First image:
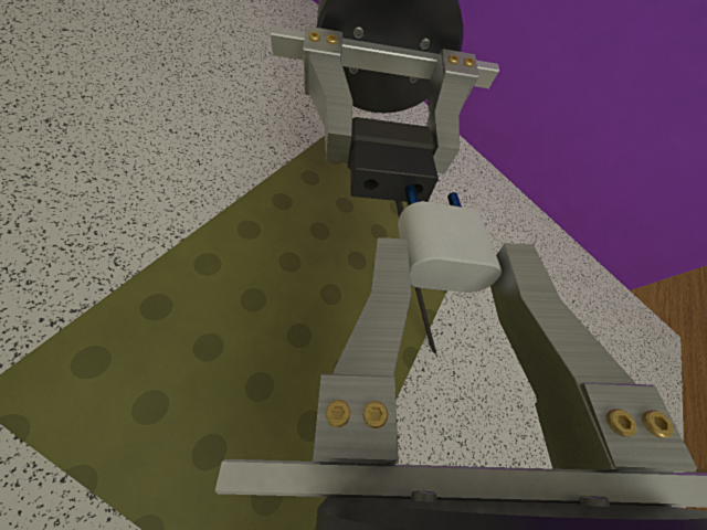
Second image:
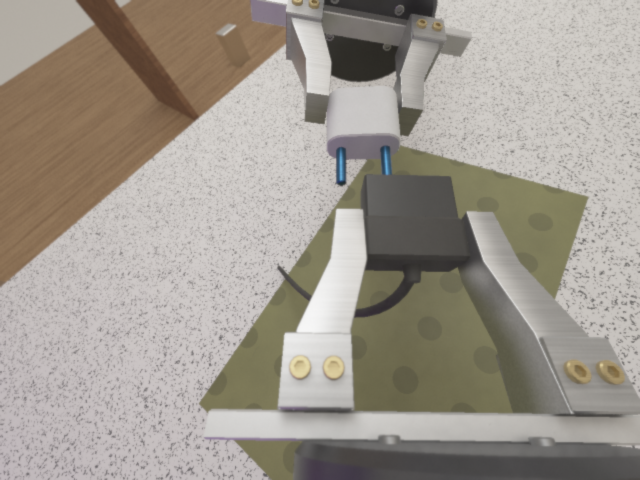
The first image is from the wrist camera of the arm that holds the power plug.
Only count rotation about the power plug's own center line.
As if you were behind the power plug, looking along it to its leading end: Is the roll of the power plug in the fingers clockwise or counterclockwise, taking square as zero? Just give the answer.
clockwise
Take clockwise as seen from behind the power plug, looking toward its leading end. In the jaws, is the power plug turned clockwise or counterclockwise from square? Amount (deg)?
clockwise, 11 deg
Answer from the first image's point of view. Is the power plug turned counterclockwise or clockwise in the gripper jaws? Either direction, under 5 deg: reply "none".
clockwise
